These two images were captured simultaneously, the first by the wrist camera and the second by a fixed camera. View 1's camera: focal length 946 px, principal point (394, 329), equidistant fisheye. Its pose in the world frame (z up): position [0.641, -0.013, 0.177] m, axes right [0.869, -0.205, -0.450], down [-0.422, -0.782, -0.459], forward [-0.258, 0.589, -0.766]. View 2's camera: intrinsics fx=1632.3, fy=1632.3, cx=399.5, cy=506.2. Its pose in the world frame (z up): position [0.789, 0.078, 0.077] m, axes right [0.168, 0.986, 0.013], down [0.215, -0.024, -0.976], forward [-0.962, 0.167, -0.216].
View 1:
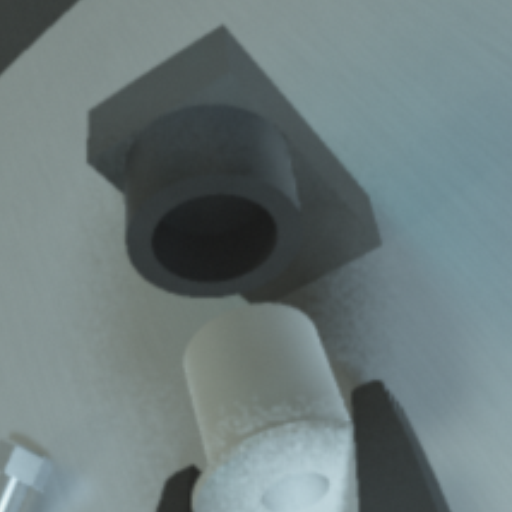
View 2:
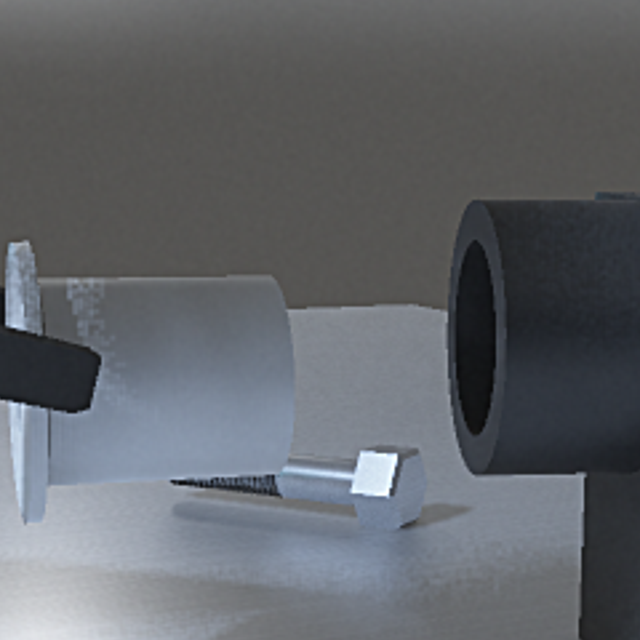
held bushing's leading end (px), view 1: (250, 352)
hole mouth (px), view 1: (214, 240)
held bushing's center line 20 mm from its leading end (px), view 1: (275, 431)
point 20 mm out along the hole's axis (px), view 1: (223, 312)
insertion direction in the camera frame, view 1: [-0.21, -0.78, 0.59]
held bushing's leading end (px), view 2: (271, 375)
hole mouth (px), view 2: (474, 338)
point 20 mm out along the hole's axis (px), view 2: (332, 339)
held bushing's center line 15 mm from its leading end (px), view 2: (161, 379)
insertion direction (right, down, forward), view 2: [0.99, -0.02, 0.17]
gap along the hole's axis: 28.8 mm
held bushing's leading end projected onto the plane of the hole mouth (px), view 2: (477, 373)
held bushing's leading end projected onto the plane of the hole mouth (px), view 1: (236, 246)

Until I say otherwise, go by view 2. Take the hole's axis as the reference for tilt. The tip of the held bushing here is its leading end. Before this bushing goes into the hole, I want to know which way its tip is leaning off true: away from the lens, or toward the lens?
Away from the lens

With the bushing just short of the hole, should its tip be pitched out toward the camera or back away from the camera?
Out toward the camera

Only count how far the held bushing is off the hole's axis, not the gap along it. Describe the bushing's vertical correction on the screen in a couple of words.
Move it up

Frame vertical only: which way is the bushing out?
Toward the bottom
